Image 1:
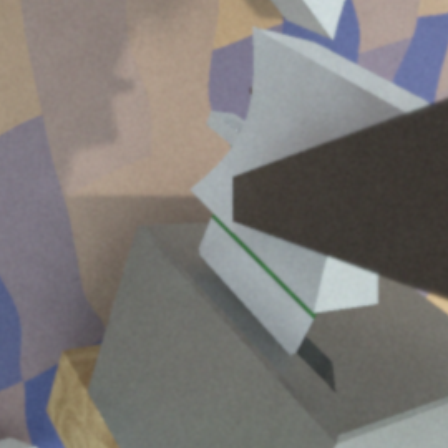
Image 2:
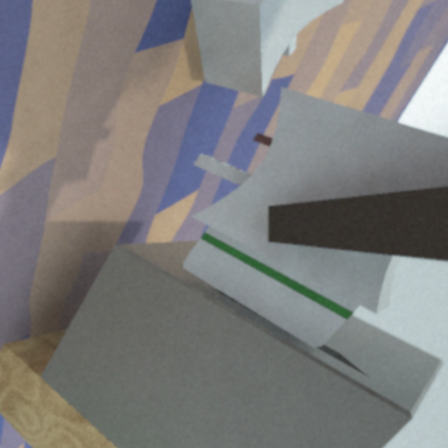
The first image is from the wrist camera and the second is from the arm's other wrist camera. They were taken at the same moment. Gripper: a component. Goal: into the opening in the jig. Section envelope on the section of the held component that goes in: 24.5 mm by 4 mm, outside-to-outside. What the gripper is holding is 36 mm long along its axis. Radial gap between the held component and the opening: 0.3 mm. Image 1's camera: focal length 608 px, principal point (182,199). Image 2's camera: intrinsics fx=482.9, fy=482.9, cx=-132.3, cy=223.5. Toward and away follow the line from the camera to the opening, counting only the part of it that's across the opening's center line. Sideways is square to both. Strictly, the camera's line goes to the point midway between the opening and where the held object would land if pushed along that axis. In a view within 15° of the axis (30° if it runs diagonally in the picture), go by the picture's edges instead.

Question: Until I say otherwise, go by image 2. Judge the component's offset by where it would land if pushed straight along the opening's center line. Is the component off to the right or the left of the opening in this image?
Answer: The left

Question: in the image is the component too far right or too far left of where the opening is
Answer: too far left

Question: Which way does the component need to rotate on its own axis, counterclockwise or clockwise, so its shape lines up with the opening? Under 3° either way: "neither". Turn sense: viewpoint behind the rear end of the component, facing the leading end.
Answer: neither
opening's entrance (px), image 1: (283,327)
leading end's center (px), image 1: (250,299)
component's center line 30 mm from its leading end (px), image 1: (335,118)
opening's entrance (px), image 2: (283,325)
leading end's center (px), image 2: (246,303)
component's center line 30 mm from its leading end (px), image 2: (364,159)
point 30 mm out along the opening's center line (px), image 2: (400,175)
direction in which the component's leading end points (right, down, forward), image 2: [-0.33, 0.85, 0.41]
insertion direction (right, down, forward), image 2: [-0.29, 0.88, 0.39]
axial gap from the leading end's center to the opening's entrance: 0.6 mm
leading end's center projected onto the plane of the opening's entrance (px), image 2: (244,306)
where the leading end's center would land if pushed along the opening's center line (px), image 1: (249,302)

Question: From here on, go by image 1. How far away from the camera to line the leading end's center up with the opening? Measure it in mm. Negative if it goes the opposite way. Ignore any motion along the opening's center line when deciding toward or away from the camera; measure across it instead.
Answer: -2.3

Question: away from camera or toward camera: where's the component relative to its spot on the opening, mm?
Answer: away from camera, 2.3 mm

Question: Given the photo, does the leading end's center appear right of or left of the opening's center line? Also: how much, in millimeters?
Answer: left, 6.1 mm

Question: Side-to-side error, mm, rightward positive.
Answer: -6.1 mm
